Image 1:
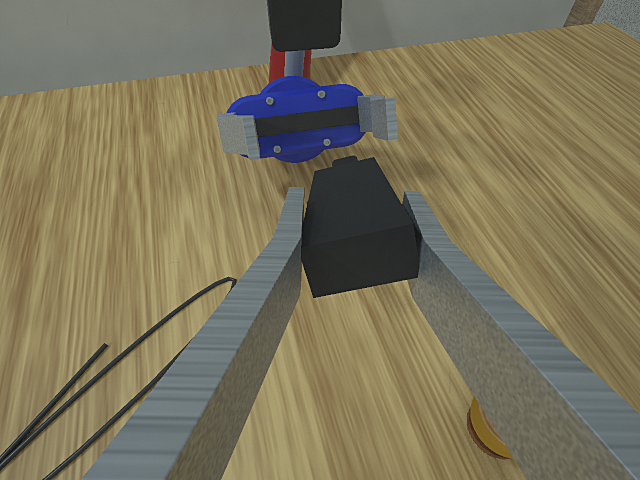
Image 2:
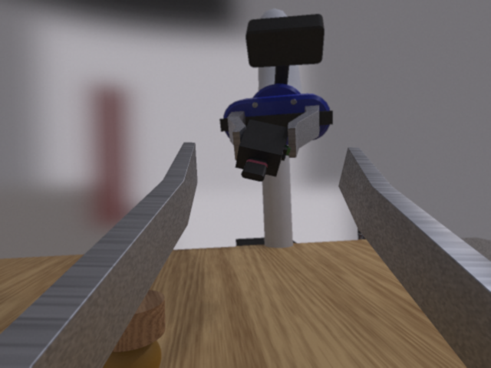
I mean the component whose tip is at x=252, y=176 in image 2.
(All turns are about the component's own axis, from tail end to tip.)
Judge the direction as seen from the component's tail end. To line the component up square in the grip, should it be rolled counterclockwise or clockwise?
Clockwise
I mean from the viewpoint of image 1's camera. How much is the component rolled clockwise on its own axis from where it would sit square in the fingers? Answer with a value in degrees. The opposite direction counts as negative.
-16
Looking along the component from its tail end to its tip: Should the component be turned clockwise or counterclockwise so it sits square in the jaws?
Clockwise
